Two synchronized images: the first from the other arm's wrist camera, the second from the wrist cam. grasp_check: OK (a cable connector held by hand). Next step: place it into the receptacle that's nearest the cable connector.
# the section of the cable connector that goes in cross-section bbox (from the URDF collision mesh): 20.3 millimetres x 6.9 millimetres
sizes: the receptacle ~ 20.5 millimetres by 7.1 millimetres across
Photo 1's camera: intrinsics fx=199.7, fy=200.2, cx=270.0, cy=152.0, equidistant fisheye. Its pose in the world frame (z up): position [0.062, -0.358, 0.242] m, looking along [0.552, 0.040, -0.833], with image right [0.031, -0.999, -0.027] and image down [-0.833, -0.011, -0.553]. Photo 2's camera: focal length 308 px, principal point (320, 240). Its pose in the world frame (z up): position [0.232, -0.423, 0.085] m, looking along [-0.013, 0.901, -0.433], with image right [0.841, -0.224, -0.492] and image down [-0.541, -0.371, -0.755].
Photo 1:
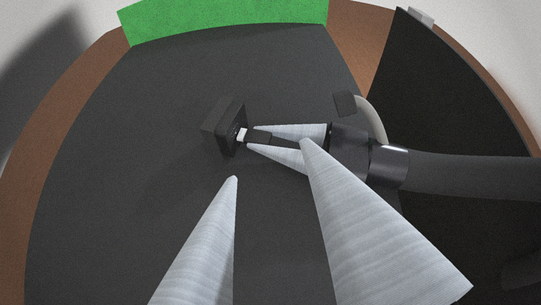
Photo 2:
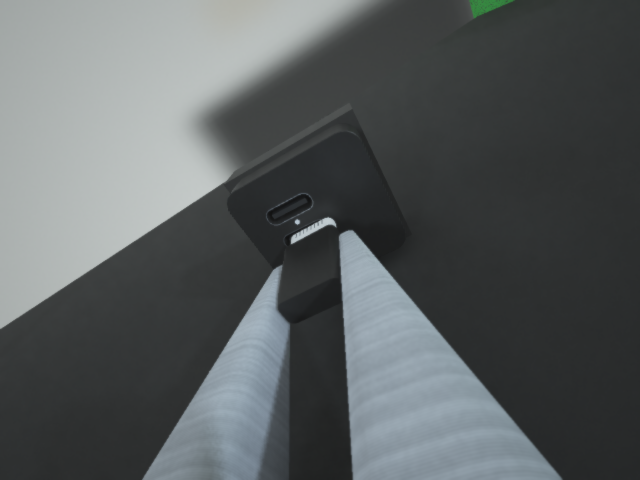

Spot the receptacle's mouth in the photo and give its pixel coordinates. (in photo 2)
(305, 234)
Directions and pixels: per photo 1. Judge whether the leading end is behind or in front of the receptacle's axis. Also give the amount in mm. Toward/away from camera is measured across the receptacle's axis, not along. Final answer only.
2.0 mm behind
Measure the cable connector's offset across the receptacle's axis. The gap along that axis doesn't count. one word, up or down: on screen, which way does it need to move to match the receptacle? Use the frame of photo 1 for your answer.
down
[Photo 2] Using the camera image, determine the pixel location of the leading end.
(313, 232)
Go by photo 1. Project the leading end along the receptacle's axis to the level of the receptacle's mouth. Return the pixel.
(237, 133)
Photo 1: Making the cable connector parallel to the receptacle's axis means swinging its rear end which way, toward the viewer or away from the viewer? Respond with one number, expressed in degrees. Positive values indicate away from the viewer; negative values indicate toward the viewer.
-1.3
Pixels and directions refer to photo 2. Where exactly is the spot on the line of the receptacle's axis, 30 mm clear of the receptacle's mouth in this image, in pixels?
(300, 277)
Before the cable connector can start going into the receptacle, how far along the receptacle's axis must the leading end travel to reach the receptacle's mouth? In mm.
2.6 mm
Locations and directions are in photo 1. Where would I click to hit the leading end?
(239, 134)
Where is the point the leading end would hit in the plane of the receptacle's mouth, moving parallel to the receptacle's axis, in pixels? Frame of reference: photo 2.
(313, 229)
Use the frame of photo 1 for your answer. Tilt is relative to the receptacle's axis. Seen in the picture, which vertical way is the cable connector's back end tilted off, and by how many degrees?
Up, 2.4°
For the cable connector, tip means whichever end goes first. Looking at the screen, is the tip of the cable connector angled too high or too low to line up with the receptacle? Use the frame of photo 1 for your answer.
Too low
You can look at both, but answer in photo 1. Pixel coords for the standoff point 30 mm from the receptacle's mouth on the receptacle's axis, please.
(256, 141)
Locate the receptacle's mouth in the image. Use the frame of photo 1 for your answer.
(236, 136)
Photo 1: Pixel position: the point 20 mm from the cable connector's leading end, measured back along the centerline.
(253, 136)
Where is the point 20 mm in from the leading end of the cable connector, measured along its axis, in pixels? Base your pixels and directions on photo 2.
(313, 258)
